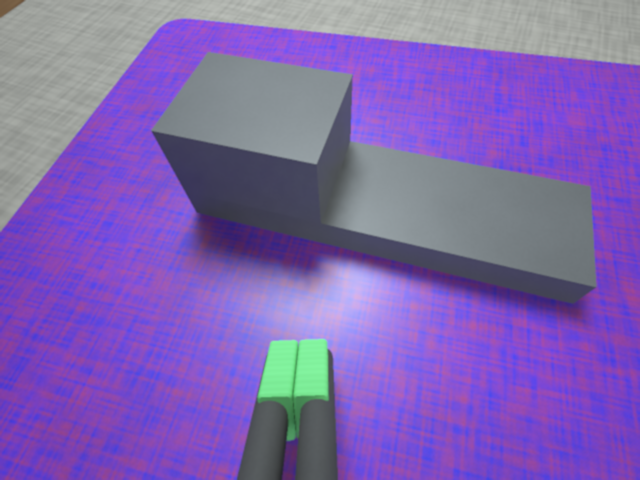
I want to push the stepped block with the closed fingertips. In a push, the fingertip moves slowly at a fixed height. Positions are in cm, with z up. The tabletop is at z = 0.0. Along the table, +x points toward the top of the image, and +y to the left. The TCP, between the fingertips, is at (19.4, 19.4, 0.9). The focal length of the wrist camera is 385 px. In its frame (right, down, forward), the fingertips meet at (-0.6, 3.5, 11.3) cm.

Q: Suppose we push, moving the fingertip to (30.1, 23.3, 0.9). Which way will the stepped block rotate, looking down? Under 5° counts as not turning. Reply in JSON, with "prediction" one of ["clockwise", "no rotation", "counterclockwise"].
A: {"prediction": "clockwise"}

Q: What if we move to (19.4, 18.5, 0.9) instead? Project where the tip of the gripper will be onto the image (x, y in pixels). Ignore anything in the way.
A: (333, 359)

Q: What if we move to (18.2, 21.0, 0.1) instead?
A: (249, 404)

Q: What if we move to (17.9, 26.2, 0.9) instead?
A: (57, 414)

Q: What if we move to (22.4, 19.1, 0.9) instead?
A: (313, 265)

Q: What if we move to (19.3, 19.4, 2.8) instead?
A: (293, 343)
